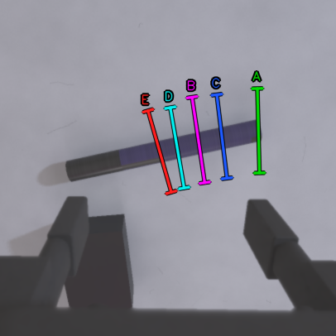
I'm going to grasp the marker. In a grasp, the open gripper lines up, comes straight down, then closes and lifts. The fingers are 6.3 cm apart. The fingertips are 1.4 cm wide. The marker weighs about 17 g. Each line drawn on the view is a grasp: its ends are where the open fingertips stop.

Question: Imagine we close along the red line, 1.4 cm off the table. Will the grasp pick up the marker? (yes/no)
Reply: no
